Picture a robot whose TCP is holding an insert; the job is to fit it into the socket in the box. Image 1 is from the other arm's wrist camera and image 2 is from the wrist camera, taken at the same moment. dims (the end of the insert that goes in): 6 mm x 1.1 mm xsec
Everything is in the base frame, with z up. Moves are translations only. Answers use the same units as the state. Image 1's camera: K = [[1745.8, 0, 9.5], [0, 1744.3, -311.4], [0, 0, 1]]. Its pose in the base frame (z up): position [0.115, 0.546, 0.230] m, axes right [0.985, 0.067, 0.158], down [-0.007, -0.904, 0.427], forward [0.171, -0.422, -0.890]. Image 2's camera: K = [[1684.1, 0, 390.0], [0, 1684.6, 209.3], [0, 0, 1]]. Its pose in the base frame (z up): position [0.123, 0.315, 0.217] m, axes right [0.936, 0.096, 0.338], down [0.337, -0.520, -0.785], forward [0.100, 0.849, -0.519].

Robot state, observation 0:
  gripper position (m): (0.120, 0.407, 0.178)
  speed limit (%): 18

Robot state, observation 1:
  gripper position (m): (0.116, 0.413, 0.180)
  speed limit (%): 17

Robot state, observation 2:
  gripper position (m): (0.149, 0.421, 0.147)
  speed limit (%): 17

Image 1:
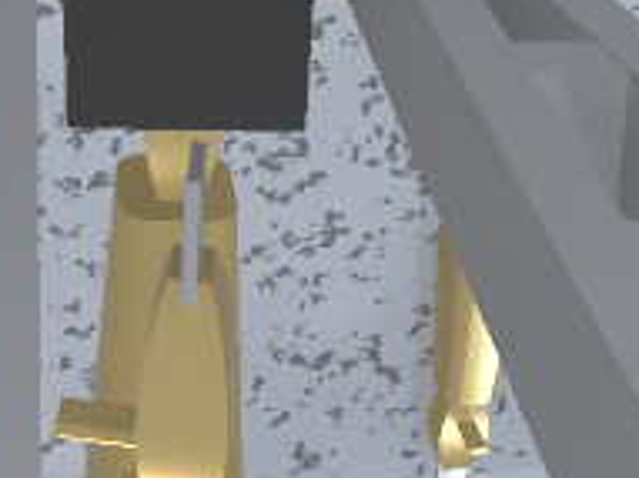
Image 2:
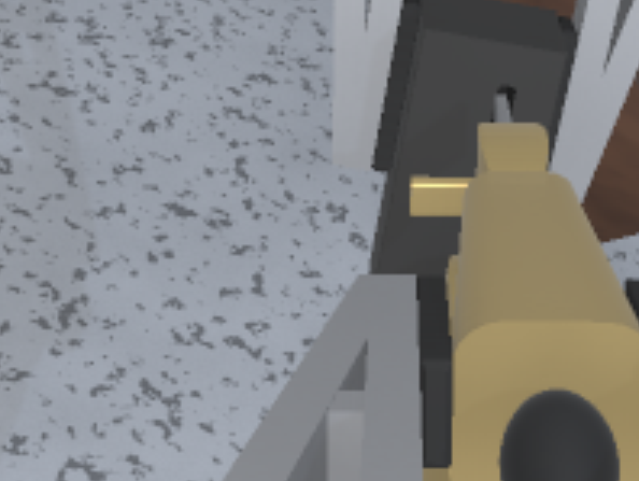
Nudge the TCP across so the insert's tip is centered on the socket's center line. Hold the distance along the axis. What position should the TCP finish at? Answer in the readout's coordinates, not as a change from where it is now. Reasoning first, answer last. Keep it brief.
Now at (0.149, 0.421, 0.147)
Move by (0.001, 0.000, -0.001)
x: 0.149 + 0.001 = 0.150
y: 0.421 + 0.000 = 0.421
z: 0.147 - 0.001 = 0.146
Answer: (0.150, 0.421, 0.146)
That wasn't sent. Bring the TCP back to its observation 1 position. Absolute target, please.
(0.116, 0.413, 0.180)
